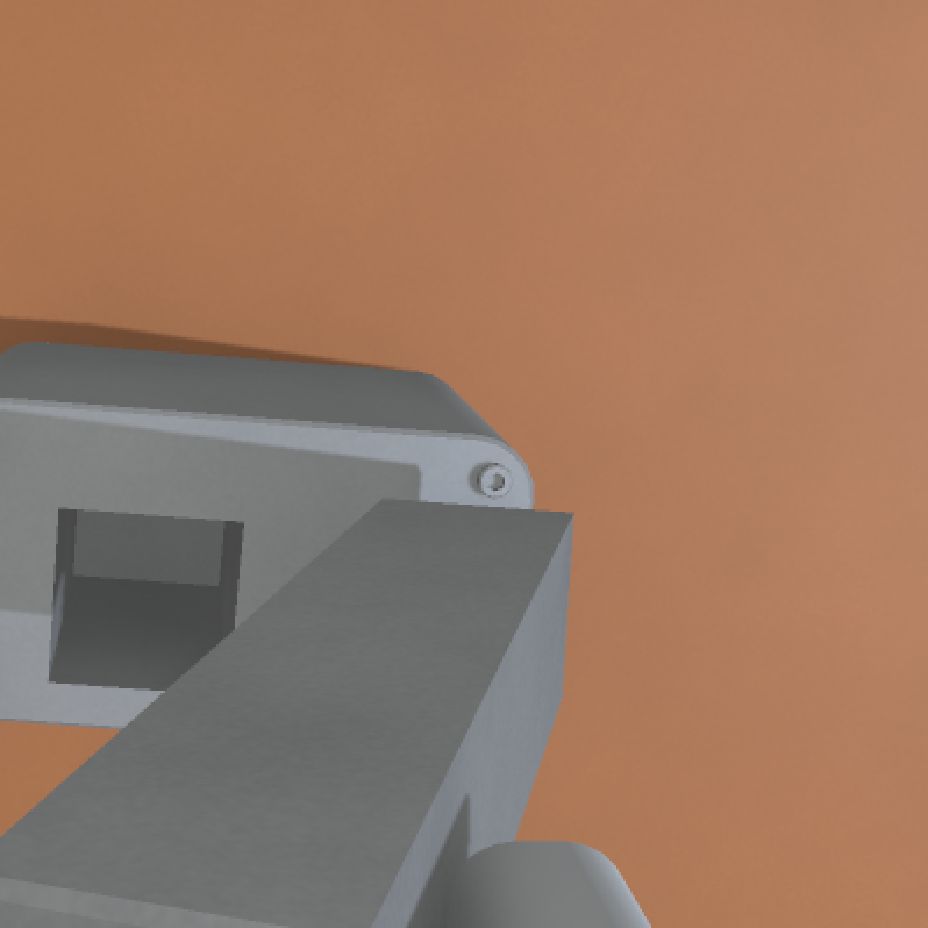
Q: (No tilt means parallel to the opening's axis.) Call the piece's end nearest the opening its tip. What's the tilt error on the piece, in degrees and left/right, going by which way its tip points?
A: 18° right
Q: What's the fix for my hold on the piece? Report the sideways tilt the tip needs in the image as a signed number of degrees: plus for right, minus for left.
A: -18°
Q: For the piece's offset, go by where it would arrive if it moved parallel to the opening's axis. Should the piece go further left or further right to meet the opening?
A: left
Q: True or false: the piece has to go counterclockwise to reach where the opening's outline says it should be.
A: False.
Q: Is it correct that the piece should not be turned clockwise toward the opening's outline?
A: No
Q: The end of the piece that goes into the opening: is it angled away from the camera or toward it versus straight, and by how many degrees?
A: Away from the camera, 8°
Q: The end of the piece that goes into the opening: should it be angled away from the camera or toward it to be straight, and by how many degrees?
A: Toward the camera, 8°
